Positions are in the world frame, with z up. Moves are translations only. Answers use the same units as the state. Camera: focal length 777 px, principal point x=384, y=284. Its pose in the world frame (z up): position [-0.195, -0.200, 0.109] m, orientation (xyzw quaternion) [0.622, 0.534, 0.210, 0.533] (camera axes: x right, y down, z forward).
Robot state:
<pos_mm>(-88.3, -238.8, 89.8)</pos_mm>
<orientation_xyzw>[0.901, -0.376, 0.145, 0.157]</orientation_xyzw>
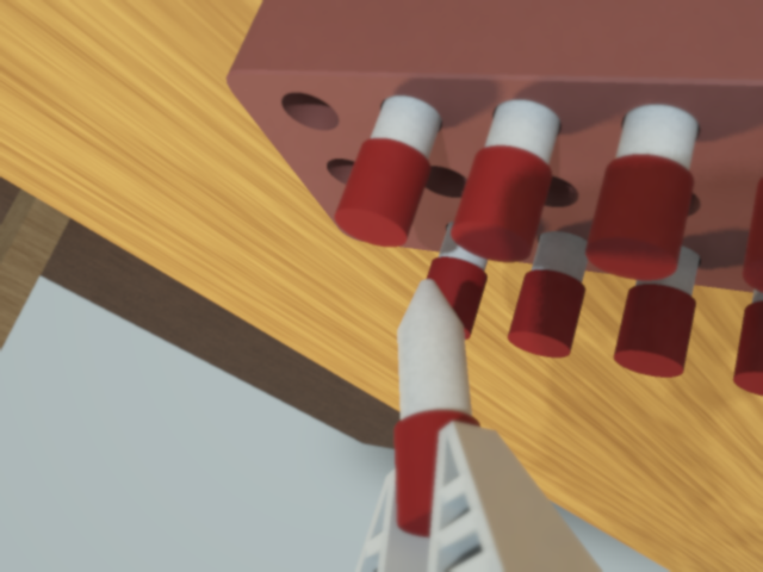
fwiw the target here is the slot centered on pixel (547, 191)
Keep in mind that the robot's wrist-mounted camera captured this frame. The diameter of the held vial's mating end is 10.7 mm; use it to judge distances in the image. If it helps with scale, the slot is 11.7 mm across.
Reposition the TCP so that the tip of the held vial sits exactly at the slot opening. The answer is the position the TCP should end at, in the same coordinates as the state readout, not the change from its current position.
(-75.5, -226.8, 61.8)
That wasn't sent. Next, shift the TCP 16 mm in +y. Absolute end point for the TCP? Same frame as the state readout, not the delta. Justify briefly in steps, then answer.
Now at (-88.3, -238.8, 89.8)
Move by (0.0, 16.0, 0.0)
x: -88.3 + 0.0 = -88.3
y: -238.8 + 16.0 = -222.8
z: 89.8 + 0.0 = 89.8
Answer: (-88.3, -222.8, 89.8)
